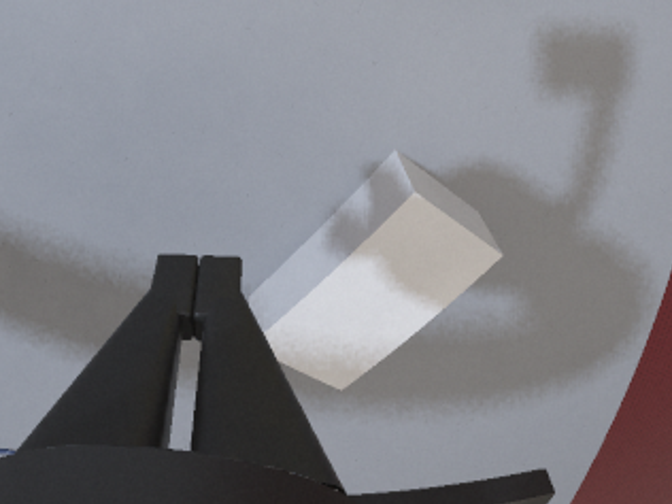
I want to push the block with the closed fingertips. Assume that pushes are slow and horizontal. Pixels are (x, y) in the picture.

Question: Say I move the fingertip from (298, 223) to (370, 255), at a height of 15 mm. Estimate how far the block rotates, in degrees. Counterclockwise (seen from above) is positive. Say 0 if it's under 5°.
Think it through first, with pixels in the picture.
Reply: In the picture, it goes mostly right.
The center of mass is at (368, 280). Projected to the push's height, it's at (367, 276).
The push's line passes above the center of mass.
Pushing right, above the center of mass, turns it clockwise.
Answer: -24
